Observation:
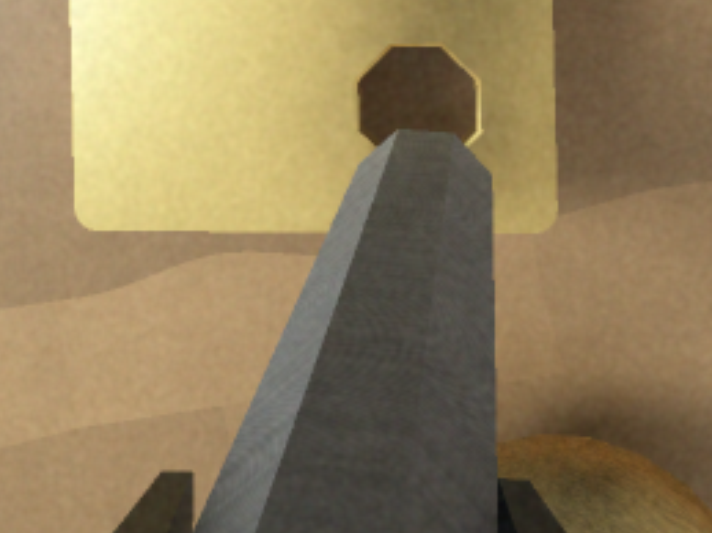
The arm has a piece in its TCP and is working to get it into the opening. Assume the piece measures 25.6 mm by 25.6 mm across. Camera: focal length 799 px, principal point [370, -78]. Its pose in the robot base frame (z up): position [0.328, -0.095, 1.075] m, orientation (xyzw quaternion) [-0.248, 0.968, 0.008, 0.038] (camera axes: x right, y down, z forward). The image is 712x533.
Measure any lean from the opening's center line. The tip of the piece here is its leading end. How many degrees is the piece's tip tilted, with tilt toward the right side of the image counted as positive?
4°

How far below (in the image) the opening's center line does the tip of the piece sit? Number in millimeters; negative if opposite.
12

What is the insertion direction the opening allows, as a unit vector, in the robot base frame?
[0.00, 0.00, -1.00]

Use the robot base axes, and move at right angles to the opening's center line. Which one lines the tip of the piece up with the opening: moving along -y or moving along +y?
-y

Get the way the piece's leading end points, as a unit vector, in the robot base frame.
[-0.03, -0.09, -1.00]

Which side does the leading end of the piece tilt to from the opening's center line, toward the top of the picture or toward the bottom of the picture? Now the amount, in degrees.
up, 3°

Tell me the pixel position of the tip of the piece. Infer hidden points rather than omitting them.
[424, 195]

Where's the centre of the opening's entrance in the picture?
[417, 107]

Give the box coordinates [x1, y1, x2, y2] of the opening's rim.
[357, 47, 477, 166]

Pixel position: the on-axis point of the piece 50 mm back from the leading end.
[393, 346]

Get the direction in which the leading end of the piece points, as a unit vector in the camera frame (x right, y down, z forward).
[0.15, -0.06, 0.99]

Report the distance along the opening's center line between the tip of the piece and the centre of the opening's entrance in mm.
Can't tell exactly when looking along the axis: probably 14 to 33 mm. A look from the side would help.

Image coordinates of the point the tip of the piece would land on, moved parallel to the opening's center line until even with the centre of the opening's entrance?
[425, 162]
